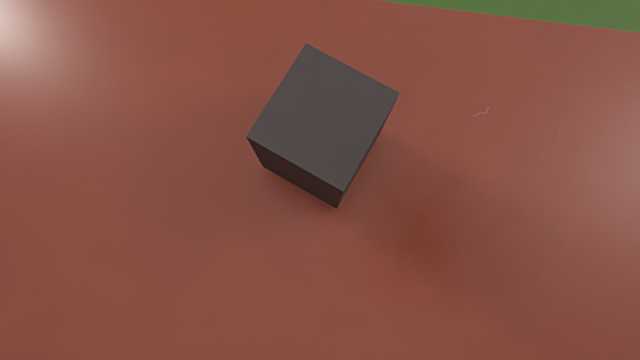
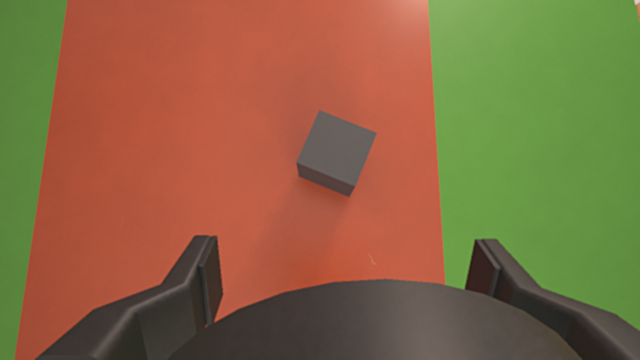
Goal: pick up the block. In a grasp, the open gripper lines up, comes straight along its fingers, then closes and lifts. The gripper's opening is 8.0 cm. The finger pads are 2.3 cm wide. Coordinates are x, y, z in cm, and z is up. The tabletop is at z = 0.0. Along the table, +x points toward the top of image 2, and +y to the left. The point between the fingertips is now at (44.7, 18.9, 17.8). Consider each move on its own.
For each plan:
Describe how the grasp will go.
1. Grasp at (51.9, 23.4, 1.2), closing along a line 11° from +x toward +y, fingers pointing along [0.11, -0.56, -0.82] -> The fingers miss it, and close on air.
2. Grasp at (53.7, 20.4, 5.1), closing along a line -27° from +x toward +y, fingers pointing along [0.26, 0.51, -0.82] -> It's held firmly, and lifts cleanly.
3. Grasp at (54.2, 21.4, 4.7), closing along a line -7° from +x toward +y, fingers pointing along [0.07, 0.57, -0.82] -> It slips out of the fingers as they lift.
